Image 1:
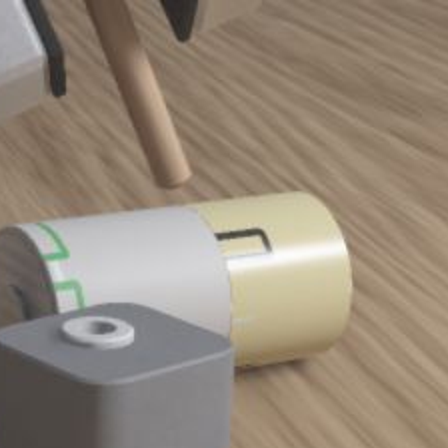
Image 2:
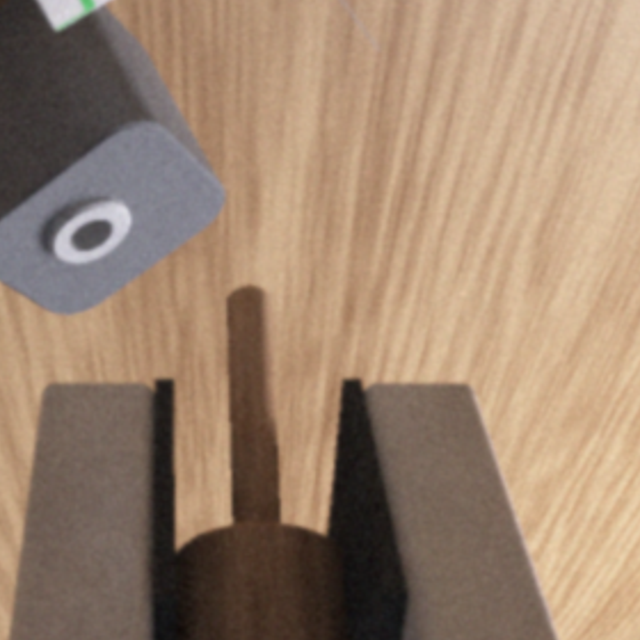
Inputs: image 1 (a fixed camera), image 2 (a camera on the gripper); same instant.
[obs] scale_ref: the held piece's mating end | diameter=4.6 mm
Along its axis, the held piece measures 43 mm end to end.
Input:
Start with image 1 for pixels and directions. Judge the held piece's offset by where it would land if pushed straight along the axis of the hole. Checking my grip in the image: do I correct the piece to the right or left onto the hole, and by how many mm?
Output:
Left, 9 mm
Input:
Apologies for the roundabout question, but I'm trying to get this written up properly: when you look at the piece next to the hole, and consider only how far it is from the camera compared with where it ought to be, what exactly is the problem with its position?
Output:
It's too far from the camera
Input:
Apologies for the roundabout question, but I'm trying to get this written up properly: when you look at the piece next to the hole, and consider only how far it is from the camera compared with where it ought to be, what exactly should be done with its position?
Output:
Move it closer to the camera
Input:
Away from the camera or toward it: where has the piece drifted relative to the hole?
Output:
Away from it
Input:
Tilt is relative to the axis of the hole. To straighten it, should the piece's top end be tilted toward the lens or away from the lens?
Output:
Away from the lens, 6 degrees.
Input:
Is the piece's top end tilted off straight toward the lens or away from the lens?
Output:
Toward the lens, 6 degrees.
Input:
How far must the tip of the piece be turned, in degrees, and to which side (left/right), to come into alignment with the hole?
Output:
23 degrees, left
